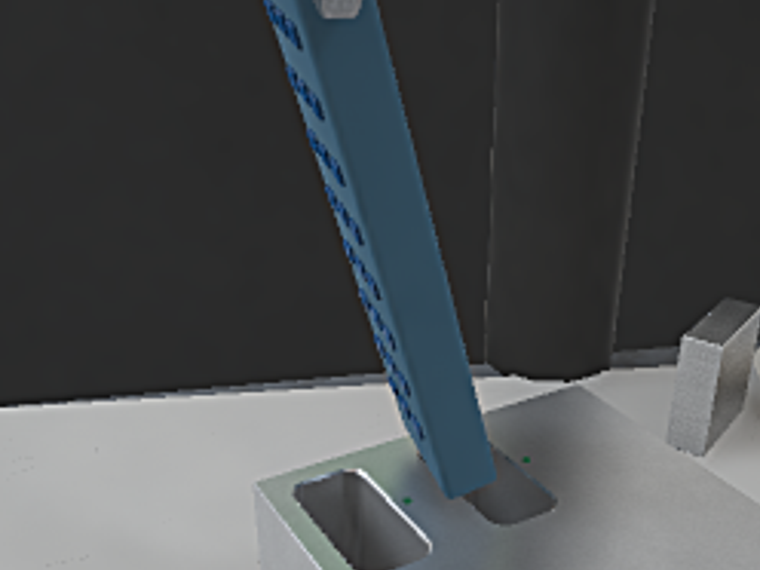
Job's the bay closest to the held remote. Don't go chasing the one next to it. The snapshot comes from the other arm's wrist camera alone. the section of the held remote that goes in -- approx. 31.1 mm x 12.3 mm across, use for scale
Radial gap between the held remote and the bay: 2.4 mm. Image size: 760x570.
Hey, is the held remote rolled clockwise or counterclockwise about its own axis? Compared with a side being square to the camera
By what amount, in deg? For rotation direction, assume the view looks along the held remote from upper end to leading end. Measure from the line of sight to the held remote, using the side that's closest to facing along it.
counterclockwise, 10°
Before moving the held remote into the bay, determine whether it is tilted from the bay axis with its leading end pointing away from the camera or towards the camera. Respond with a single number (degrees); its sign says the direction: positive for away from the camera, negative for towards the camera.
11
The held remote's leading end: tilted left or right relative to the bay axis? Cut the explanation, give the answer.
right
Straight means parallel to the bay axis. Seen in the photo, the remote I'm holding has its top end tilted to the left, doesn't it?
Yes
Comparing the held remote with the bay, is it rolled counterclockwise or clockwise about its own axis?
clockwise
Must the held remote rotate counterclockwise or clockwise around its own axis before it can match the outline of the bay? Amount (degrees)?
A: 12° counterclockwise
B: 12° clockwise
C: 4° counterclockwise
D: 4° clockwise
A
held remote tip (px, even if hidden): (449, 451)
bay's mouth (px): (484, 475)
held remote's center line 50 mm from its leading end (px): (395, 269)
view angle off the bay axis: 56°
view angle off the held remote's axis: 48°
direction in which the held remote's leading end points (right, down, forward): [0.23, 0.76, 0.61]
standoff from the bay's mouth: 5.0 mm
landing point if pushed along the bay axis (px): (448, 469)
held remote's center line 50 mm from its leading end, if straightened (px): (455, 244)
